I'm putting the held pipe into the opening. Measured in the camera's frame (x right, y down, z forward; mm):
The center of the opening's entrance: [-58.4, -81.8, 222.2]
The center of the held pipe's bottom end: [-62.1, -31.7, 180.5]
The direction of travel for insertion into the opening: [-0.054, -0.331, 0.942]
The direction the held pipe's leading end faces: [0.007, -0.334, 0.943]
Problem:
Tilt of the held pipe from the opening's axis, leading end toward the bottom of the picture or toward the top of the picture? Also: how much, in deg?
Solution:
0°

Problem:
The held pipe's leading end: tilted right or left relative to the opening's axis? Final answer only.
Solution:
Right

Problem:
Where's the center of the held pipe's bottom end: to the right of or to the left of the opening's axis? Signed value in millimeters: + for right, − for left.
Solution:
-6.6

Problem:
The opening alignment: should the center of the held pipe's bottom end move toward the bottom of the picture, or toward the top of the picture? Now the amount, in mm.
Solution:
Up, 33.4 mm
